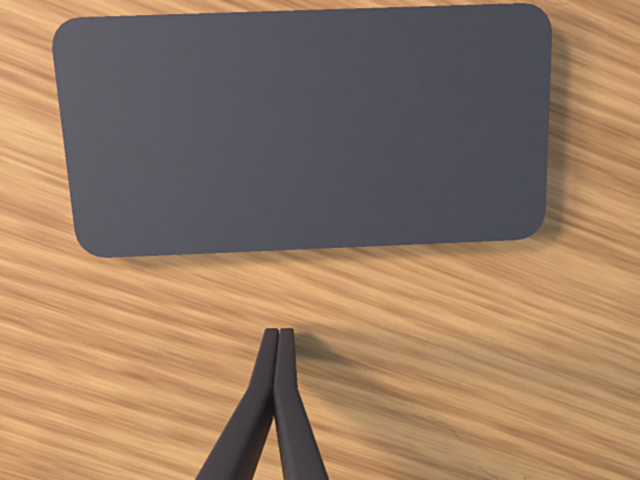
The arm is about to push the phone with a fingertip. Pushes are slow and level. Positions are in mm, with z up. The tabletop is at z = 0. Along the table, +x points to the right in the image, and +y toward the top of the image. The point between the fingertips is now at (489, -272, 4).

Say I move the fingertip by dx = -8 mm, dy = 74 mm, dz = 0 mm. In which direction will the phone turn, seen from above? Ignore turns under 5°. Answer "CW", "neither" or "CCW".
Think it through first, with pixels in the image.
The push goes from (279, 344) to (250, 123).
In the image, it goes mostly up.
The center of mass is at (309, 135).
The push's line passes left of the center of mass.
Pushing up, left of the center of mass, turns it clockwise.
Answer: CW
